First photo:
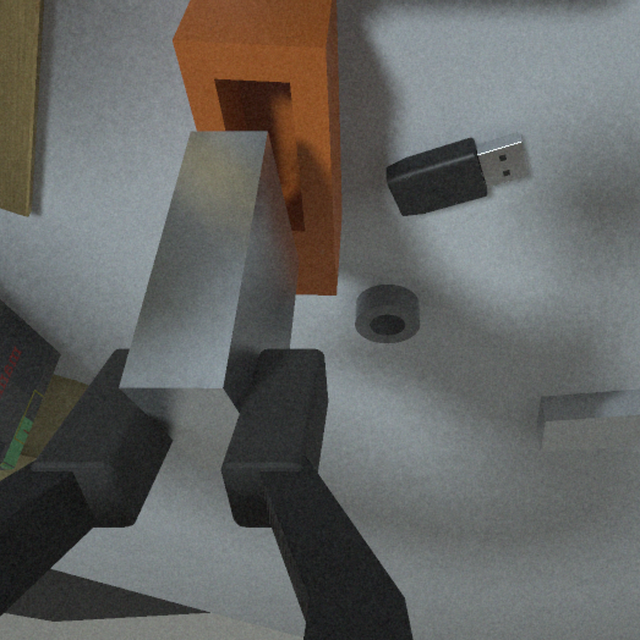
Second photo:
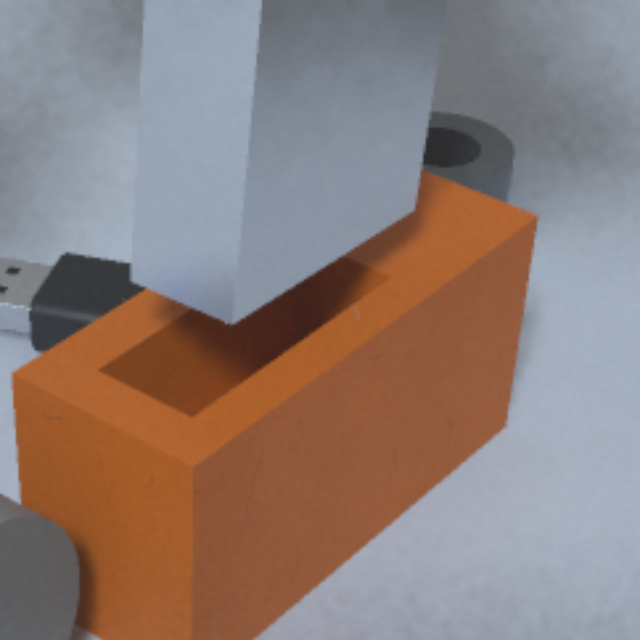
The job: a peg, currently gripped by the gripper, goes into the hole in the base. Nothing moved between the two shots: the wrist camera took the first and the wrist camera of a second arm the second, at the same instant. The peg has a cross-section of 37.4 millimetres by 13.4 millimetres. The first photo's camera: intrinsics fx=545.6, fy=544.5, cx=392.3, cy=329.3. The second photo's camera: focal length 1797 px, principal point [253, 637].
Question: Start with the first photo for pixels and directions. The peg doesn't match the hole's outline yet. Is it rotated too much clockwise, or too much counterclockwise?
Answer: It's rotated too much counterclockwise.

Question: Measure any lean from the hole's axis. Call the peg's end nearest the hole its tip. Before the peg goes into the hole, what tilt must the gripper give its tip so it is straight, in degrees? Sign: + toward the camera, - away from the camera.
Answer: -5°

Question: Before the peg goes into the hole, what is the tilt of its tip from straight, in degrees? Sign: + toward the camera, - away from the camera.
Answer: +5°

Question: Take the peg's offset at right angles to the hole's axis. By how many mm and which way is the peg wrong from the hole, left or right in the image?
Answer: 1 mm left

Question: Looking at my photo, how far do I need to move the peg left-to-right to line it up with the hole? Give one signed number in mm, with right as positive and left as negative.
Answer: +1 mm

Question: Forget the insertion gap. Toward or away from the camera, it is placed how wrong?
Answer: Too far away from the camera

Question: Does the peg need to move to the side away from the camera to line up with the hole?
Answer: No
